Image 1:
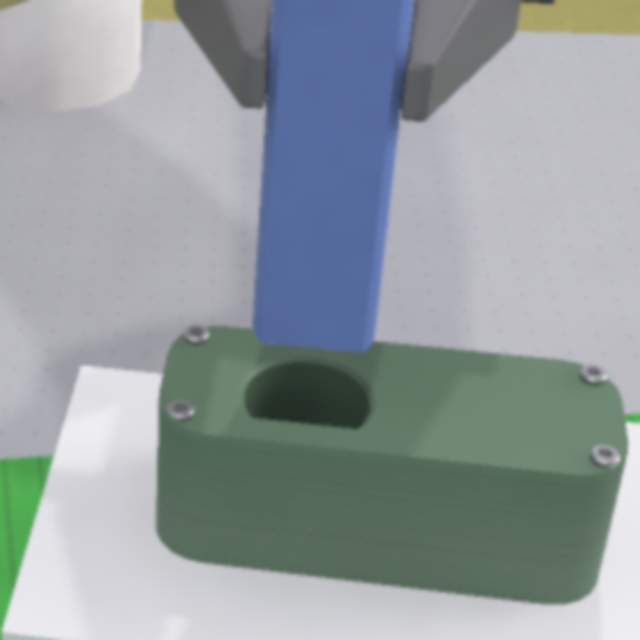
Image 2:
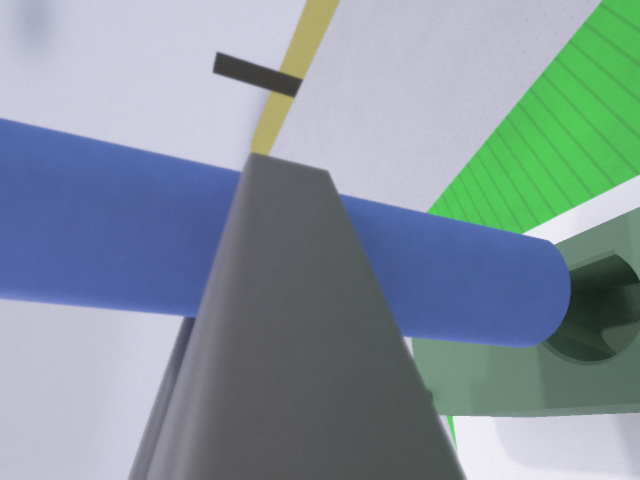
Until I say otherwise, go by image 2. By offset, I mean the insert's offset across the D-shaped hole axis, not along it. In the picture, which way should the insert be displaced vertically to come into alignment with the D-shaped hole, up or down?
Down
